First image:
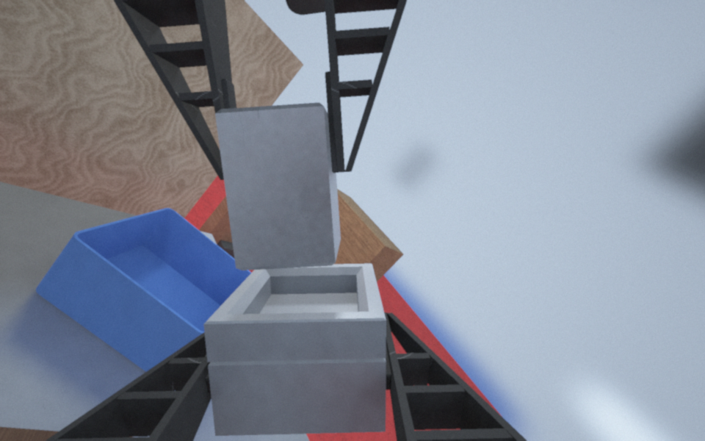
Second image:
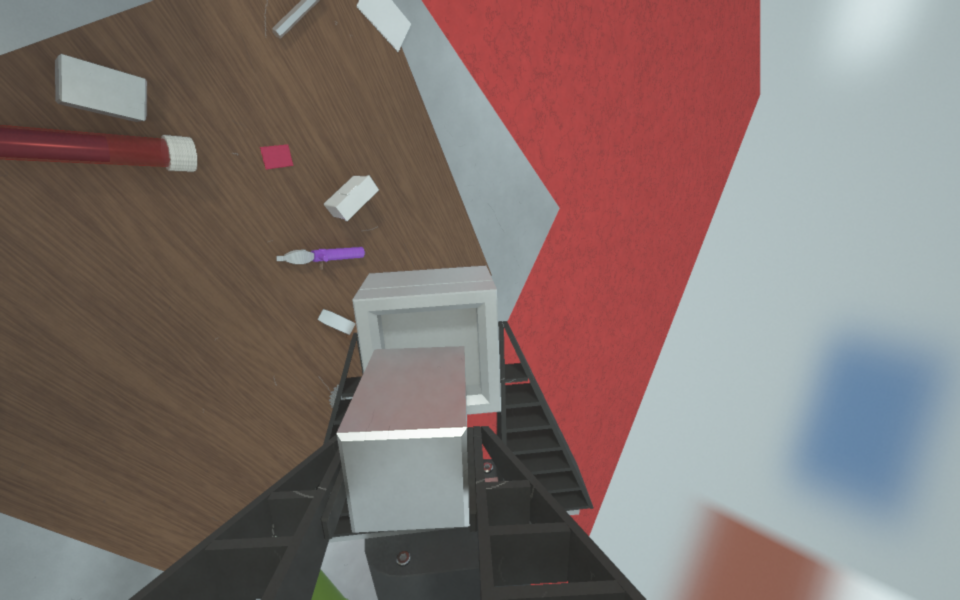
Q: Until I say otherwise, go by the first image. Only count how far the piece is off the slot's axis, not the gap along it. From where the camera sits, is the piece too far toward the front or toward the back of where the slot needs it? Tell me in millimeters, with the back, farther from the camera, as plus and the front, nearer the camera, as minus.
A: -2 mm

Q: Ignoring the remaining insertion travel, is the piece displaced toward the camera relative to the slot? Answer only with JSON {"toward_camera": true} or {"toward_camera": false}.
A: {"toward_camera": true}

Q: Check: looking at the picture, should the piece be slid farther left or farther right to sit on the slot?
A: Farther right

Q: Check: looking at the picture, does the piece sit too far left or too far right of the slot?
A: Too far left

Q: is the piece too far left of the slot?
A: yes

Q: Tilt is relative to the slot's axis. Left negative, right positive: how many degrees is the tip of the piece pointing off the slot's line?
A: 3°

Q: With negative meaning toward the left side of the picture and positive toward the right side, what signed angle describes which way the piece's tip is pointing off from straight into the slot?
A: +3°

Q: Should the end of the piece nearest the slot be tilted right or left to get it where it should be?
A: left
